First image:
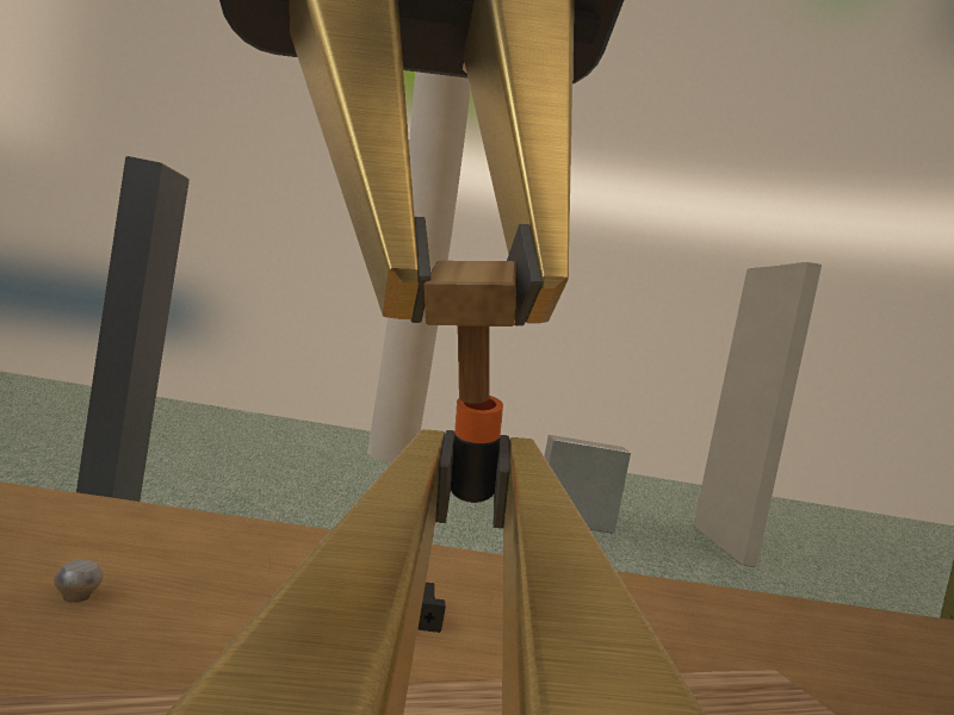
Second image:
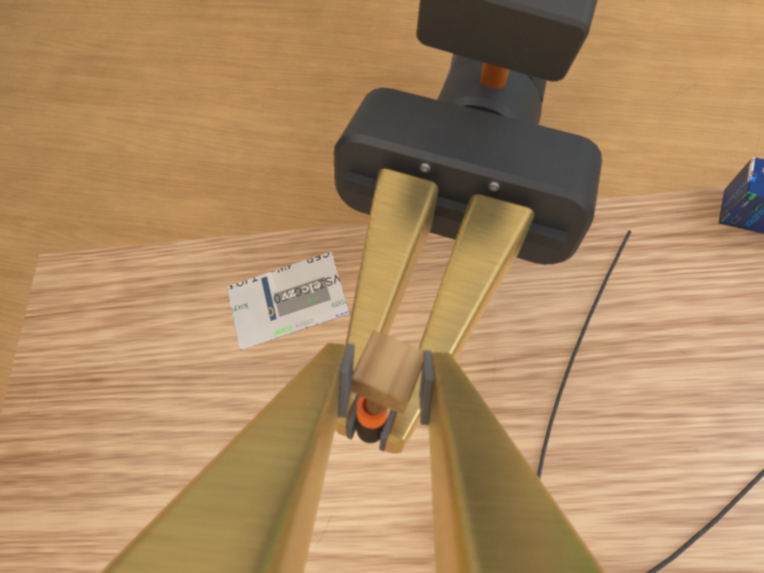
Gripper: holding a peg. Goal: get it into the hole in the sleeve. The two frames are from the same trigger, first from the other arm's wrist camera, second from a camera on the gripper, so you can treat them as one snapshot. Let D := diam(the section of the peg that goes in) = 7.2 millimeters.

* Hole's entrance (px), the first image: (480, 403)
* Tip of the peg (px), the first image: (474, 399)
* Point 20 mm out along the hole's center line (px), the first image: (487, 321)
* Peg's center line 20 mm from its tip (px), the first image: (473, 317)
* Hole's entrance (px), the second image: (372, 405)
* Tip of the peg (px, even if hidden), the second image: (376, 405)
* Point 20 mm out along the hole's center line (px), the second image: (375, 379)
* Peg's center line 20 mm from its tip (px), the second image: (385, 379)
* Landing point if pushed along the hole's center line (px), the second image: (376, 406)
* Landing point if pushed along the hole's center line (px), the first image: (474, 402)
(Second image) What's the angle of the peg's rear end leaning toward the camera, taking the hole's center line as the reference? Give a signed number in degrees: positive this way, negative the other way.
-0.8
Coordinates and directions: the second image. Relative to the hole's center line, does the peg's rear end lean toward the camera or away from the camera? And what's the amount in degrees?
Away, 0.8°
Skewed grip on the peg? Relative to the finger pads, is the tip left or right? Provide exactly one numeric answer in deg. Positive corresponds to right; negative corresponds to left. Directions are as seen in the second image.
-6.6
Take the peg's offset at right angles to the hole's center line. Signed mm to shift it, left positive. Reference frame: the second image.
1.3 mm
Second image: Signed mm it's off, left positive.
-1.3 mm
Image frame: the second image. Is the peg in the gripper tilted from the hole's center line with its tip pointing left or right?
Left
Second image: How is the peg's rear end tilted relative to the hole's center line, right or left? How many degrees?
Right, 5.1°
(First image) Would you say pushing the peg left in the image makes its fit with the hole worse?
Yes
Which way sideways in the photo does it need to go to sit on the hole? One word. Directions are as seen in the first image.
right
